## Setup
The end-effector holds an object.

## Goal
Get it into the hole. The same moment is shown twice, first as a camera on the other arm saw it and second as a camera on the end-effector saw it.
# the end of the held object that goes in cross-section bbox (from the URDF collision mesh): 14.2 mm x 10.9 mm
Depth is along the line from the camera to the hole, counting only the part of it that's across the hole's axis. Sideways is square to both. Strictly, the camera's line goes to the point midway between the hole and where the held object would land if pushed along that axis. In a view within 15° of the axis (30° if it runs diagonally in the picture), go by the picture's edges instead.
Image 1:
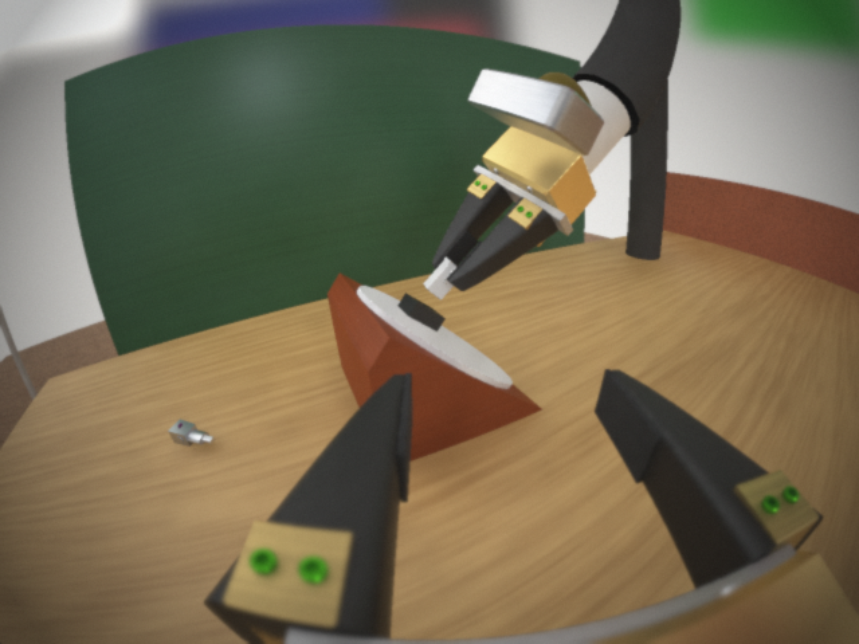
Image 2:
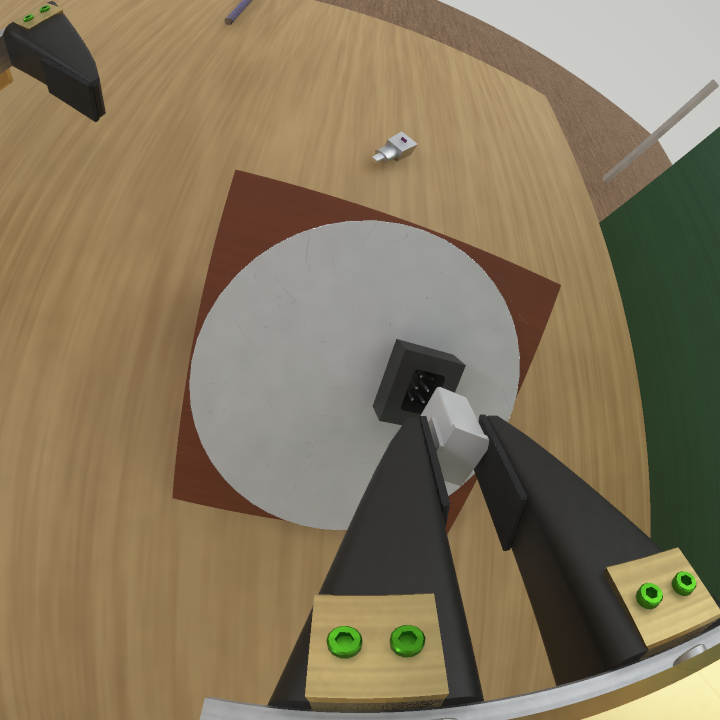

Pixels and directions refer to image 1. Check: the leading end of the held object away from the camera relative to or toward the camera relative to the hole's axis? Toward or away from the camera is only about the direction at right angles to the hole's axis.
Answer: Away
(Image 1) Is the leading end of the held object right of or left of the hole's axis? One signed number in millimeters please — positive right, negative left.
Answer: -1.0
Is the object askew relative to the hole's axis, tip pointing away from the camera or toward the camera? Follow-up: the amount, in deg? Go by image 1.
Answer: Away, 5°
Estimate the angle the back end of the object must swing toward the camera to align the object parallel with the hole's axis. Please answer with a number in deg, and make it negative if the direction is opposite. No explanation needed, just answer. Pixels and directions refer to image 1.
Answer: -5
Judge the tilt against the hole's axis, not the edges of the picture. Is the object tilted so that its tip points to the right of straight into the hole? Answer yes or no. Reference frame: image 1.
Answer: no
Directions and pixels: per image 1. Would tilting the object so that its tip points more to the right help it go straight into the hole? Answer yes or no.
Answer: yes
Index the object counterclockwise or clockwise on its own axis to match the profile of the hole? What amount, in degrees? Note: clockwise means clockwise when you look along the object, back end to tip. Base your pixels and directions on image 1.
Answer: Counterclockwise, 6°
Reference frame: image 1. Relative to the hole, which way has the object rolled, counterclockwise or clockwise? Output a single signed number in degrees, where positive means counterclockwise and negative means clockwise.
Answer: -6
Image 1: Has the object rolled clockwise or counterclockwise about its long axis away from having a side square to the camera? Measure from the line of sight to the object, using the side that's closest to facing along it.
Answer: Counterclockwise
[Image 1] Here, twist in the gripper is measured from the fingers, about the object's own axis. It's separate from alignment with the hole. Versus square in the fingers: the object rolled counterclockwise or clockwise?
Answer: Clockwise
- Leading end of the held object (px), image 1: (432, 292)
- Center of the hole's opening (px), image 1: (425, 305)
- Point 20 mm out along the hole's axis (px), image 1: (440, 280)
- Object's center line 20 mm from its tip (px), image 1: (451, 270)
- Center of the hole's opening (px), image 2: (423, 393)
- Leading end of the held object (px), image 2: (441, 410)
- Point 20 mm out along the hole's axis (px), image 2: (445, 422)
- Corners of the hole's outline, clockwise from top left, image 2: (415, 368), (446, 376), (430, 416), (399, 409)
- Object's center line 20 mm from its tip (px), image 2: (455, 448)
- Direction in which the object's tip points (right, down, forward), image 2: [0.00, -0.39, 0.92]
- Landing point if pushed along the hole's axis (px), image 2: (430, 396)
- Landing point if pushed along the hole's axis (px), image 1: (424, 304)
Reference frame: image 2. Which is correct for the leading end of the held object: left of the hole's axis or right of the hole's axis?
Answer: Right
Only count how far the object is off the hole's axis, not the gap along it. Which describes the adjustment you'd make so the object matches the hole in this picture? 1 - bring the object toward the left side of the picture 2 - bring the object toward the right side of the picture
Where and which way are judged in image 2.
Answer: 1
